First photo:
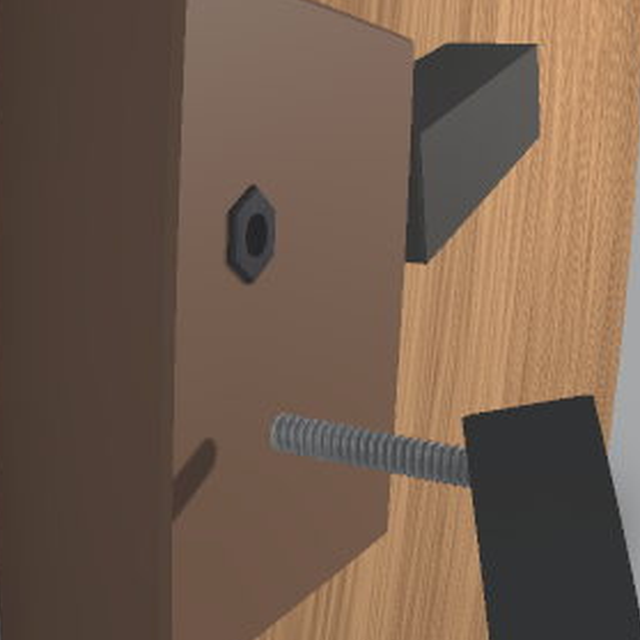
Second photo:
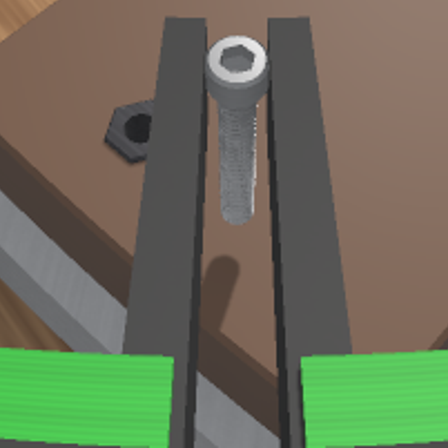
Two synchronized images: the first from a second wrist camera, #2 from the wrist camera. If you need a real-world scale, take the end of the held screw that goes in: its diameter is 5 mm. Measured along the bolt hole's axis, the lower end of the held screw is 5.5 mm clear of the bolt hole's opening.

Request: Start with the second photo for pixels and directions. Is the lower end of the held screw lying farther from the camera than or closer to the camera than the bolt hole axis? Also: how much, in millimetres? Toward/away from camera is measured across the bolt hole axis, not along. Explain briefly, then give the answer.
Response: The second photo: tip at [237, 211], bolt hole at [141, 128]
The first photo: tip at [278, 431], bolt hole at [256, 235]
Let g be the gap along the axis, d the offset away from the second photo's camera, and s the offset to the right in the second photo
s ≈ 13.3 mm
In the second photo it looks -14.8 mm out along the axis: 0.55 g + 0.84 d - 0.06 s = -14.8
In the first photo it looks 4.4 mm out along the axis: 0.88 g + 0.27 d + 0.38 s = 4.4
Solving: g = 5.5 mm, d = -20.3 mm
Answer: Closer, 20.3 mm

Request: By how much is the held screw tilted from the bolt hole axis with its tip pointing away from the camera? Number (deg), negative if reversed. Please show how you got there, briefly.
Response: Tip at [237, 211]
30 mm back along its center line: [237, 103]
If it were straight, that would be at [231, 99]
The difference has a component of 3.9 px closer to the camera
At about 6.6 px/mm, that's 3.9 / 6.6 = 0.6 mm
Its back end leans asin(0.6 / 30) = 1° that way, so its tip points farther from the camera
Answer: 1

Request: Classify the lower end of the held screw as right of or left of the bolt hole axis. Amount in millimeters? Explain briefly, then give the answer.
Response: Tip at [237, 211], bolt hole at [141, 128]
Gap along the axis ≈ 5.5 mm
Pushed straight in, it lands at [238, 227]
Its miss has a component of 83.8 px right
Scale that way ≈ 6.32 px/mm
Offset = 83.8 / 6.32 = 13.3 mm
Answer: Right, 13.3 mm
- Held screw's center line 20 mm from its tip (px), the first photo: [427, 460]
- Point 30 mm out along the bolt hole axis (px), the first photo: [485, 253]
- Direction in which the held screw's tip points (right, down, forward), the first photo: [-0.89, -0.14, 0.43]
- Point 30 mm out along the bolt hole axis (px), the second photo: [121, 14]
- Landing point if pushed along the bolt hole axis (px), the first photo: [239, 425]
